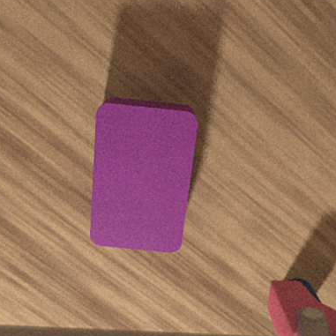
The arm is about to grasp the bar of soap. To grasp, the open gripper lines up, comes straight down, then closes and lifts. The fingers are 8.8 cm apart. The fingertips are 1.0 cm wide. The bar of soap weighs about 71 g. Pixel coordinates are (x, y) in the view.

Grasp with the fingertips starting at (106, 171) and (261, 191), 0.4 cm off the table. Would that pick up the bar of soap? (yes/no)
no
